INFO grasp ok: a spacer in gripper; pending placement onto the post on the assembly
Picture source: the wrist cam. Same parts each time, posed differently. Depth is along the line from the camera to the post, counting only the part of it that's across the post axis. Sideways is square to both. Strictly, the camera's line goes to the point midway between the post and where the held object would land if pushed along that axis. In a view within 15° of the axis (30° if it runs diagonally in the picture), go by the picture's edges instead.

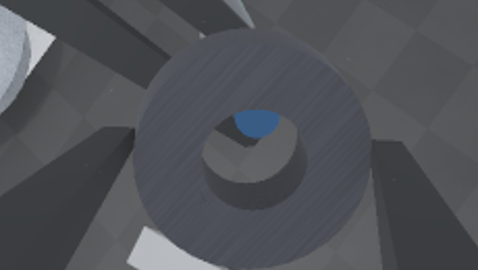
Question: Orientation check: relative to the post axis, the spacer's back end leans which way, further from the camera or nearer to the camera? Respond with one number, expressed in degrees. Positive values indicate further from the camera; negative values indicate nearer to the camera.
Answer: 0

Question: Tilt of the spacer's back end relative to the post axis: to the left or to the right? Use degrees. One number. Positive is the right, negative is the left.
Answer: 0

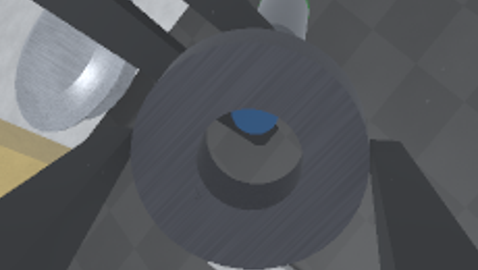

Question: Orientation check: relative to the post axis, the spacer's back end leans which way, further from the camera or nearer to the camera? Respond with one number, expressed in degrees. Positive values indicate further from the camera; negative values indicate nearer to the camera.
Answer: 0

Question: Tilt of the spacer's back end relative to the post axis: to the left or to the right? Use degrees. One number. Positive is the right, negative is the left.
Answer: 0

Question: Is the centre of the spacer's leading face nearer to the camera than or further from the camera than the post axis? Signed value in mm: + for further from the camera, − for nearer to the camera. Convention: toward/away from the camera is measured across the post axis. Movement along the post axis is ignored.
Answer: 5

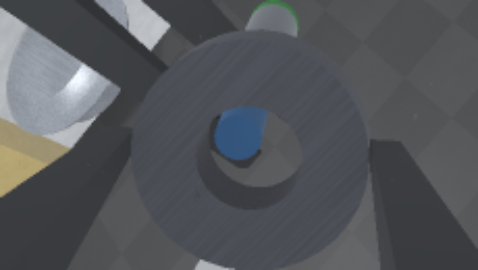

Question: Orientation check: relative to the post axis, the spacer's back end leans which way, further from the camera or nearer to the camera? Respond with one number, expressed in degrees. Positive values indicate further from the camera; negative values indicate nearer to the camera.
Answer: -2

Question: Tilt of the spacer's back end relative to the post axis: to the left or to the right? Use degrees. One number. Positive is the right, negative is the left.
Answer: -3

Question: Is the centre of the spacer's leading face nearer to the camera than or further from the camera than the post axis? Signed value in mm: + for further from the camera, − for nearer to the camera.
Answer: -2

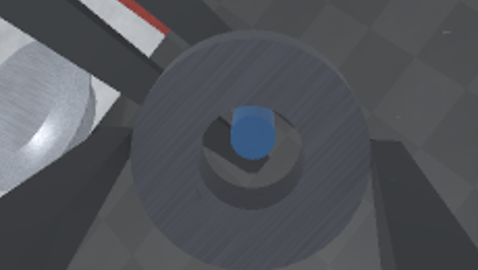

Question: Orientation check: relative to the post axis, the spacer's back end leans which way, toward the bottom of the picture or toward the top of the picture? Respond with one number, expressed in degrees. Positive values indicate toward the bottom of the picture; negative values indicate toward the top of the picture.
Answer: 0

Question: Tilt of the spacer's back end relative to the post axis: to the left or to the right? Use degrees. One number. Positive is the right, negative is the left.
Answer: 0

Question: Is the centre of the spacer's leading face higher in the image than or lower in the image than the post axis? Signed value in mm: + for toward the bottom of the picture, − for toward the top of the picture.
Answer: -2

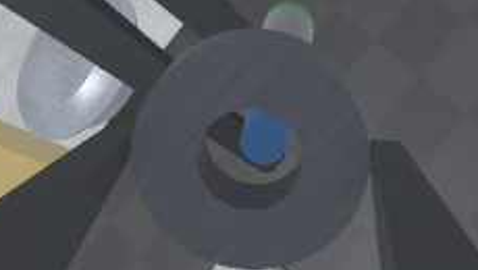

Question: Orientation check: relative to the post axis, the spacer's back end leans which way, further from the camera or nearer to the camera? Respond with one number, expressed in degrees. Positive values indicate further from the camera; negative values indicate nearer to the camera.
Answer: 0

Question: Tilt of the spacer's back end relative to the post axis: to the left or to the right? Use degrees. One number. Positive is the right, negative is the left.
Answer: 0

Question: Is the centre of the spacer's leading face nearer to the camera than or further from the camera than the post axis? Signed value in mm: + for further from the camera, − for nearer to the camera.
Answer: -1

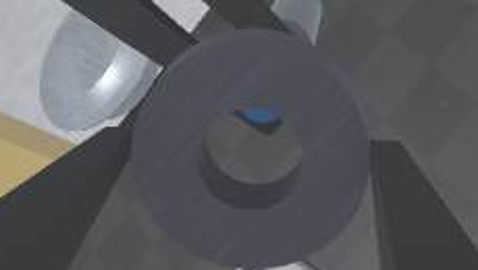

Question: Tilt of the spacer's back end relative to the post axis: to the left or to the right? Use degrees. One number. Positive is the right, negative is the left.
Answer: 2

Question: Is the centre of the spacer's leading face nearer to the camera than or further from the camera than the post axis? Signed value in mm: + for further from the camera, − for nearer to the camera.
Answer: 5

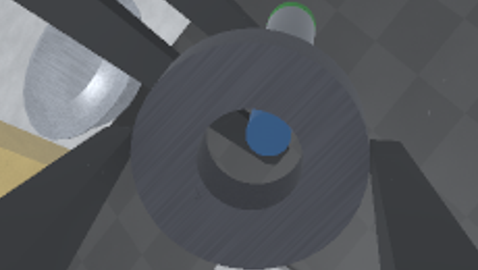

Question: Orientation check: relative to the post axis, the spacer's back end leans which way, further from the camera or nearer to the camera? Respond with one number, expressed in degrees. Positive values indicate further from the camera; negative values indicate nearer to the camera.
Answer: 0

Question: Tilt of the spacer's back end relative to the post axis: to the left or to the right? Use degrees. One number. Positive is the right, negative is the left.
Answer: 0

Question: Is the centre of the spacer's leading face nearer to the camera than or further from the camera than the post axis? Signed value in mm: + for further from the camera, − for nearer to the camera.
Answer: -2

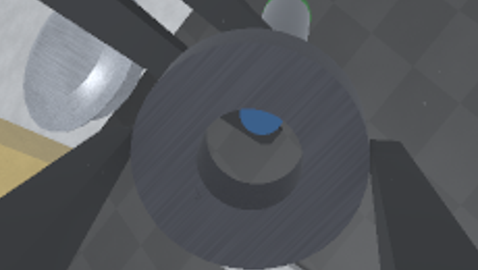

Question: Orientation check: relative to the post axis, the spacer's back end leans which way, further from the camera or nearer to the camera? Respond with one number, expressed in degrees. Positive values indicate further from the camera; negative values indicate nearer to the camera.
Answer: 0

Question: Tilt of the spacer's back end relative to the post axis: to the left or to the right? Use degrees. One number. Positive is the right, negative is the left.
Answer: 0

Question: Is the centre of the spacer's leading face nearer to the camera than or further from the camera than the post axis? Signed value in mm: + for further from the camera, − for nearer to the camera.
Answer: 0
